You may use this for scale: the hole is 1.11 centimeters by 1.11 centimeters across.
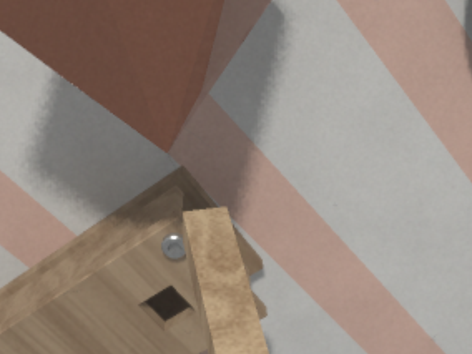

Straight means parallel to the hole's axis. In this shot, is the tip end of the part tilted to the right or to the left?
It's tilted to the left.

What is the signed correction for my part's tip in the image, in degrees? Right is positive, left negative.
12°

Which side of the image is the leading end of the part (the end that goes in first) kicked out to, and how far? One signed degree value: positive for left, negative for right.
12°

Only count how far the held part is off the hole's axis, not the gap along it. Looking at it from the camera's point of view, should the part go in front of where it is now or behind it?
behind

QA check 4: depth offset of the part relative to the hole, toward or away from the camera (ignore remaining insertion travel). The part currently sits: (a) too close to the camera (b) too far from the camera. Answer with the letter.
a

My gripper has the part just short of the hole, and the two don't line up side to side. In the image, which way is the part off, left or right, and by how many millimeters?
Right, 8 mm

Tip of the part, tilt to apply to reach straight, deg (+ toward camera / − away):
-13°
